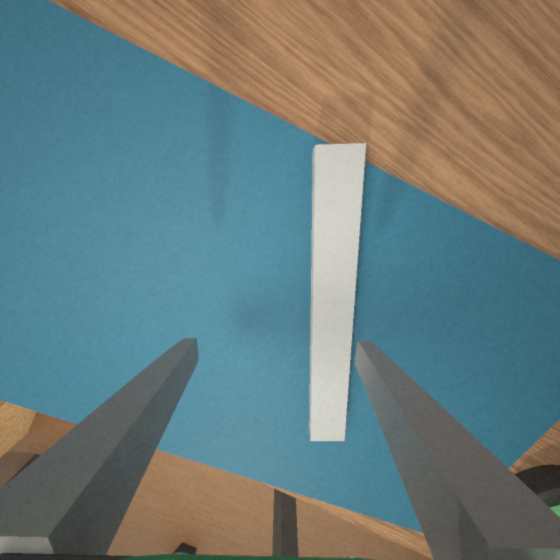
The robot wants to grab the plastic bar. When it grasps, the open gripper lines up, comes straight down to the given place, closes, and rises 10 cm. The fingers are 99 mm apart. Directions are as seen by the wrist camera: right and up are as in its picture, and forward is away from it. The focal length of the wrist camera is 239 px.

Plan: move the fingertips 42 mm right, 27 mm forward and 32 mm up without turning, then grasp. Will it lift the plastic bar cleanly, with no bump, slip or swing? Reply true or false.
true

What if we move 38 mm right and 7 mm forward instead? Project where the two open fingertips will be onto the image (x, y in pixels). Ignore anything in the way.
(259, 345) and (410, 348)

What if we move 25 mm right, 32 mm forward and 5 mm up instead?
(245, 330) and (375, 333)

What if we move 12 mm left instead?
(178, 348) and (336, 351)

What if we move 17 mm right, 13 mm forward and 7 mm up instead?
(229, 333) and (375, 336)

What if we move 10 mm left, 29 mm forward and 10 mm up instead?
(198, 323) and (330, 326)
